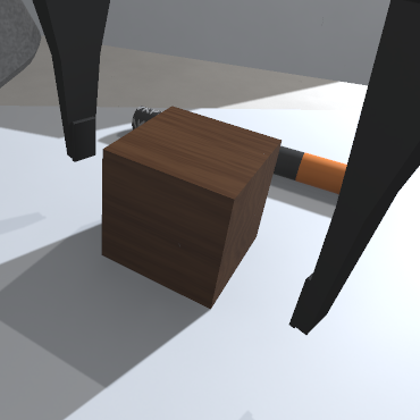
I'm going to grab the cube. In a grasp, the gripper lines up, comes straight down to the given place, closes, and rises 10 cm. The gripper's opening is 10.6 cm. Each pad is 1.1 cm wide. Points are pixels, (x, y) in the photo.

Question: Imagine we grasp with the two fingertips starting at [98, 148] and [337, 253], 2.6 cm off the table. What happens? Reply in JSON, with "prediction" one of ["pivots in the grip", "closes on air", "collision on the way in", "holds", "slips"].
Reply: {"prediction": "holds"}
